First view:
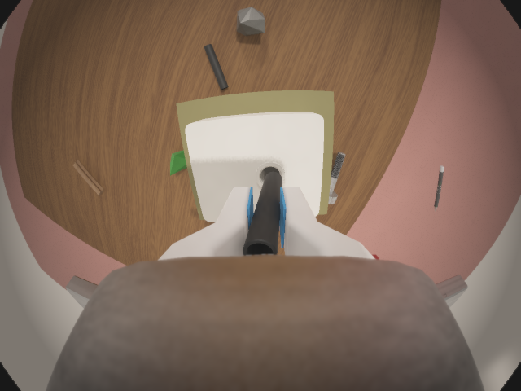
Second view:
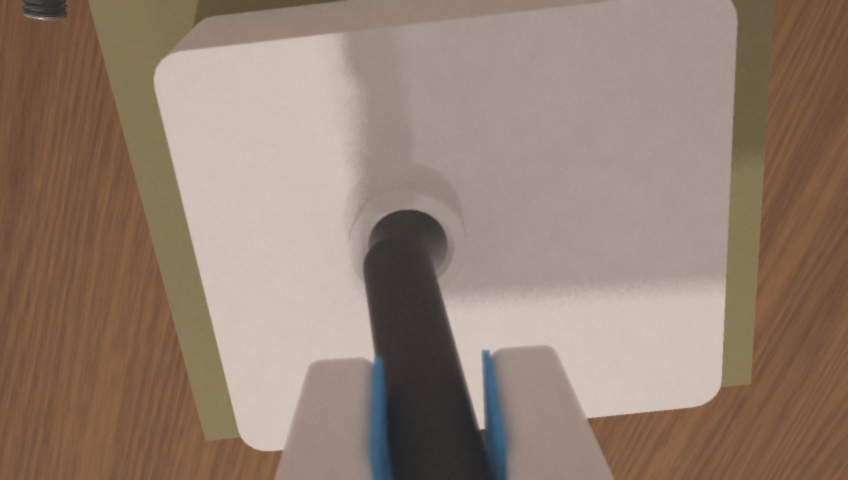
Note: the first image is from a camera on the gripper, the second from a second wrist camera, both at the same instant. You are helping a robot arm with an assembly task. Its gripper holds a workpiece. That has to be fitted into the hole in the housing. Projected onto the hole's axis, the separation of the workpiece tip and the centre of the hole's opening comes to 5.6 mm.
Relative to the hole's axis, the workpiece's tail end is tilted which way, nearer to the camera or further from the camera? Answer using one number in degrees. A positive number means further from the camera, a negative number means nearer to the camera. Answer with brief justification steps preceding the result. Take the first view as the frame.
Leading end at x=273, y=180
50 mm back along its center line: x=264, y=228
If it were straight, that would be at x=278, y=235
The difference has a component of 7.0 px nearer to the camera
At about 2.18 px/mm, that's 7.0 / 2.18 = 3.2 mm
Its tail end leans asin(3.2 / 50) = 4° that way, so its leading end points further from the camera
So: -4
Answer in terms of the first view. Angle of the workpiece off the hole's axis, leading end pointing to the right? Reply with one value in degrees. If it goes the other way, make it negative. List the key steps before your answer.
Leading end at x=273, y=180
50 mm back along its center line: x=264, y=228
If it were straight, that would be at x=278, y=235
The difference has a component of 13.2 px to the left
At about 2.8 px/mm, that's 13.2 / 2.8 = 4.7 mm
Its tail end leans asin(4.7 / 50) = 5° that way, so its leading end points to the right
So: 5
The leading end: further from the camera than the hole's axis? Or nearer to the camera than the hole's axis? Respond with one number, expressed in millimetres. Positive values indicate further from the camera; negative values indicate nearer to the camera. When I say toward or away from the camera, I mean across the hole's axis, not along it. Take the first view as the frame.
0.0
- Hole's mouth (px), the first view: x=270, y=176
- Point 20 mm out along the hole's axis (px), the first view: x=271, y=191
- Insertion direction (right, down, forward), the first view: [0.02, -0.47, 0.88]
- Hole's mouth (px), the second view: x=408, y=248
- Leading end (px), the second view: x=397, y=266
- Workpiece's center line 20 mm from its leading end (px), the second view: x=413, y=343
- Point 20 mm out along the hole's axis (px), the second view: x=409, y=314
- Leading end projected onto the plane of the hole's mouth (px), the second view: x=397, y=250
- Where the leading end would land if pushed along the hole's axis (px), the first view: x=273, y=176
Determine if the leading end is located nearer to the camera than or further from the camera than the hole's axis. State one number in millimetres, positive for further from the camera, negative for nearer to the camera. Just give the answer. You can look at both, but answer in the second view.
0.2
